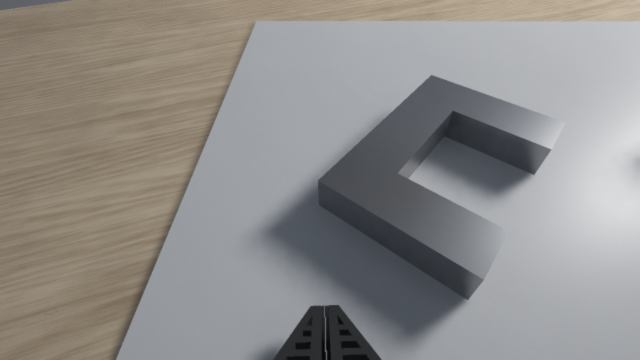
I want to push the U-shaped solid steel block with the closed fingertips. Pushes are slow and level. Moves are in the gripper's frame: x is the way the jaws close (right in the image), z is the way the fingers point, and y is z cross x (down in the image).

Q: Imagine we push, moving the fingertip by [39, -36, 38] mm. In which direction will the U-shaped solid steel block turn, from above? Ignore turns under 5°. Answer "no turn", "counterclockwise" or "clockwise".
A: no turn
